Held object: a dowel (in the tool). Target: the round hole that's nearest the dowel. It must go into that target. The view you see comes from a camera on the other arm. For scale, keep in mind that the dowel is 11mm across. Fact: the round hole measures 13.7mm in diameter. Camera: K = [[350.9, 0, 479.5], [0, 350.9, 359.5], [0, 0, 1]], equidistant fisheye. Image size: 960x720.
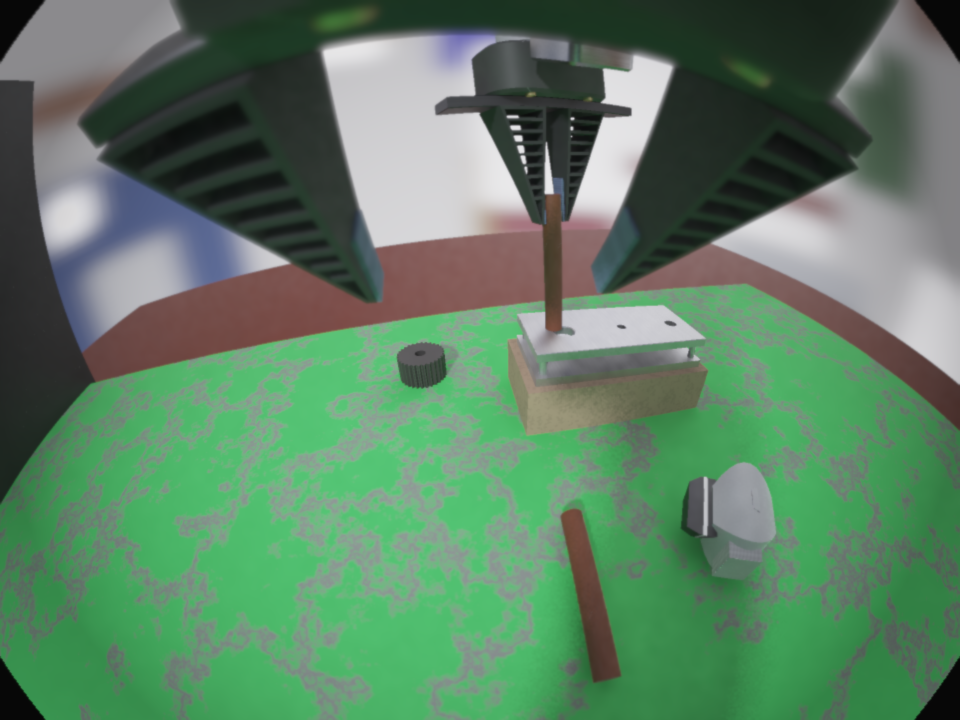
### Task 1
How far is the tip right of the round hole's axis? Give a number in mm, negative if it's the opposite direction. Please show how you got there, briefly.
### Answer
Tip at (553, 327), round hole at (564, 331)
Gap along the axis ≈ 1.1 mm
Pushed straight in, it lands at (553, 328)
Its miss has a component of 11.1 px left
Scale that way ≈ 1.58 px/mm
Offset = 11.1 / 1.58 = 7.0 mm
=> -7.0
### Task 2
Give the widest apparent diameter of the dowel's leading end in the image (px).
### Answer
17 px
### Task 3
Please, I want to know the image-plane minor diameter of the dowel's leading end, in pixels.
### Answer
8 px
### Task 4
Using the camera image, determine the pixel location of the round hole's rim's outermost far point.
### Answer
(564, 326)
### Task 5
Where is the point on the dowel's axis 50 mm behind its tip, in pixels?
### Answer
(552, 250)
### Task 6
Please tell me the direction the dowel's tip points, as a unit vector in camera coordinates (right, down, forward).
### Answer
[0.10, 0.84, 0.53]
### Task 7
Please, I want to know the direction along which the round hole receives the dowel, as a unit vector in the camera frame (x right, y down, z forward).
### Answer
[0.04, 0.86, 0.51]
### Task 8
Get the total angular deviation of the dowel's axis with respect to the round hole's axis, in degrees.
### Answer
3°
